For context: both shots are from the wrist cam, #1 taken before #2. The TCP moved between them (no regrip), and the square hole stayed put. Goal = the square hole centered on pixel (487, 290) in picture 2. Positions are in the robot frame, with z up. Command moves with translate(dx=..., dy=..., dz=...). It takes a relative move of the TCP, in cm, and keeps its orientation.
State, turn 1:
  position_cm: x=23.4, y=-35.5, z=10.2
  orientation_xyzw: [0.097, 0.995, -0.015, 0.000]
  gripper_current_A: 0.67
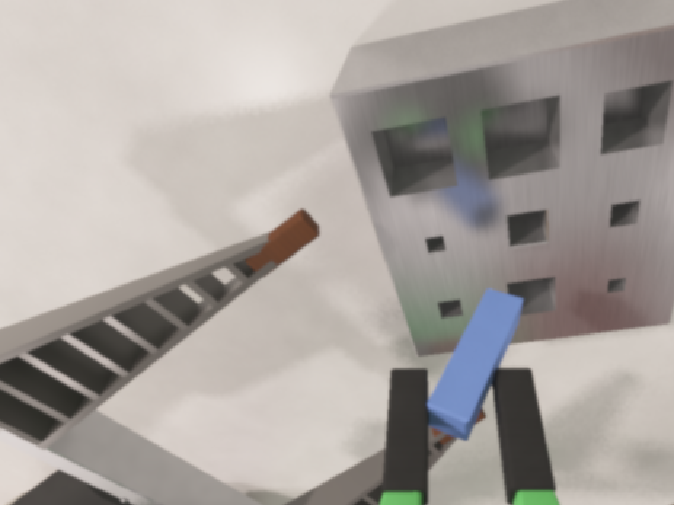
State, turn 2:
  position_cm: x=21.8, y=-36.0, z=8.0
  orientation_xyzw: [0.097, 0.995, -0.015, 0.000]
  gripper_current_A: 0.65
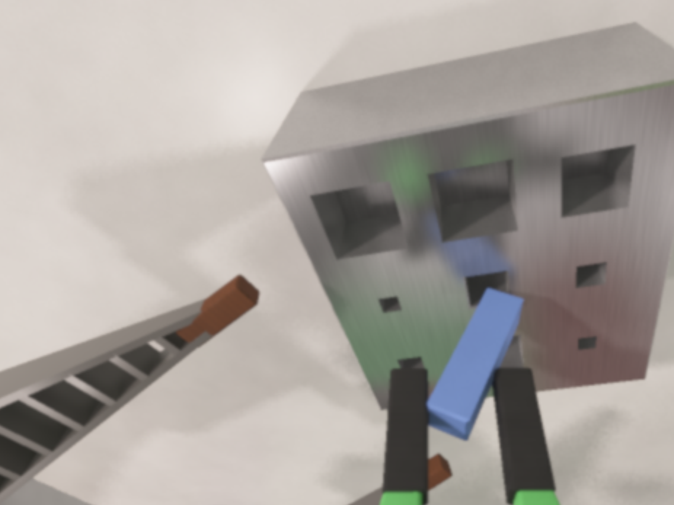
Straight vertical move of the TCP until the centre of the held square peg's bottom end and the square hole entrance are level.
translate(dx=0.0, dy=0.0, dz=-0.4)
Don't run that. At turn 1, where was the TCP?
x=23.4, y=-35.5, z=10.2
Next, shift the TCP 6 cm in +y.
translate(dx=0.0, dy=6.0, dz=0.0)
